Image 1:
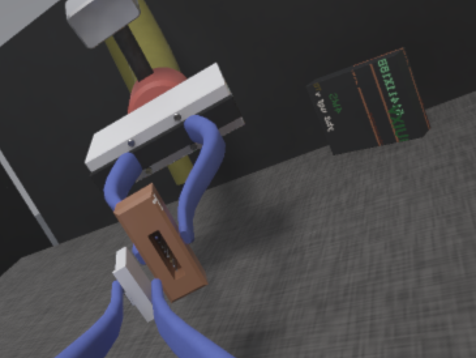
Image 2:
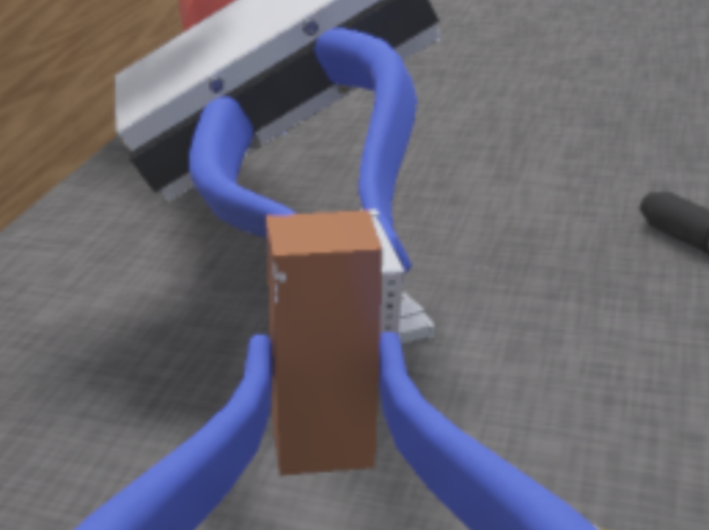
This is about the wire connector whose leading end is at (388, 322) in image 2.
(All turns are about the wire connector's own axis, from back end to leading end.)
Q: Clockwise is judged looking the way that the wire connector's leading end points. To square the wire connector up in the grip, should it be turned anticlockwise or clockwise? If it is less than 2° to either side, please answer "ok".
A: Clockwise
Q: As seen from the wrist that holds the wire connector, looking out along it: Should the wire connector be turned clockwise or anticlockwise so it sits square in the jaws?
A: Clockwise
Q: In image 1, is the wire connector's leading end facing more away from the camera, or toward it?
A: Away
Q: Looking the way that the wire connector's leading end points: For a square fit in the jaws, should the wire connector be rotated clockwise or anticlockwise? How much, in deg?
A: 30° clockwise
